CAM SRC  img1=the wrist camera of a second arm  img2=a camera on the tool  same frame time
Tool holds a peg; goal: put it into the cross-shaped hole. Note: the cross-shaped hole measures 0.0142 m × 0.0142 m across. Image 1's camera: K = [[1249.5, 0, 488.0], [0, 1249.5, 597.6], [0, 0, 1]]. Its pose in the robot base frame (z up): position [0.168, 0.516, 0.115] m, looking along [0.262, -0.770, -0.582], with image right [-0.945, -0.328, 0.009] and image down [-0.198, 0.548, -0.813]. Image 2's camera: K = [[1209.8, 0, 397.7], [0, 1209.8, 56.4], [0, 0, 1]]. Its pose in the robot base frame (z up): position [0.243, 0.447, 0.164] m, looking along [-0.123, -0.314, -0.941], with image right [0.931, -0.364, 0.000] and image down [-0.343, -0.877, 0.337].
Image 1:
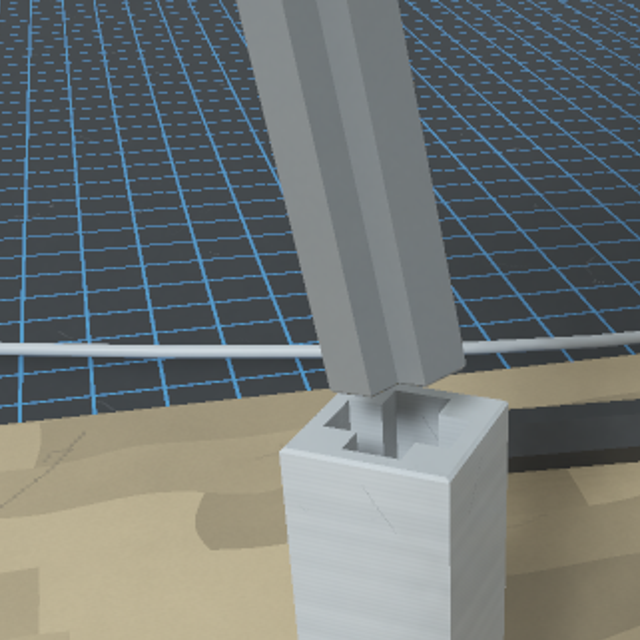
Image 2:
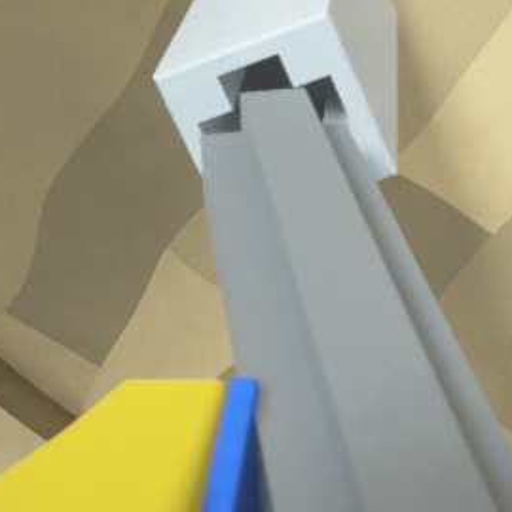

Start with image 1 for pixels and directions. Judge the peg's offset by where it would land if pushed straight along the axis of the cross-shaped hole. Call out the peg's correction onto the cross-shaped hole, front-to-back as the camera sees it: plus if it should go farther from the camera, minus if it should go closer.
-0.7 mm
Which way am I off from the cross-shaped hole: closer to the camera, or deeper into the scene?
Deeper into the scene.
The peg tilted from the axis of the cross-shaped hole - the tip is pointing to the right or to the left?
right
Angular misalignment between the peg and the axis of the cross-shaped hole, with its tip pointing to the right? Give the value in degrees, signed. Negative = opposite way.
10
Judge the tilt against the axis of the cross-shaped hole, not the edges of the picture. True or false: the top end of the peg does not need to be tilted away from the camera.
True
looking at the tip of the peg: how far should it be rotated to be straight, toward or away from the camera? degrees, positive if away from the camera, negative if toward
+9°
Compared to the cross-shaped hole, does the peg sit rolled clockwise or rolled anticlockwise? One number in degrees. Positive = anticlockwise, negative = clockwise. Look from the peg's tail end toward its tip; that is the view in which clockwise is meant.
-21
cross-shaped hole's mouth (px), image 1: (397, 423)
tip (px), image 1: (398, 372)
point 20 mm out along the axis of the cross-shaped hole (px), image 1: (391, 237)
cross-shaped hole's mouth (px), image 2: (276, 127)
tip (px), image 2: (274, 157)
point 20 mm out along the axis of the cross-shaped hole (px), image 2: (253, 221)
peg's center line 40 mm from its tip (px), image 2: (355, 400)
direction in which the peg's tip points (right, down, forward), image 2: [-0.23, -0.32, 0.92]
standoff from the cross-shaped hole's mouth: 5.4 mm
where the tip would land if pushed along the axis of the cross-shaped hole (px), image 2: (279, 134)
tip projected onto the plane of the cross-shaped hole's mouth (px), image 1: (400, 420)
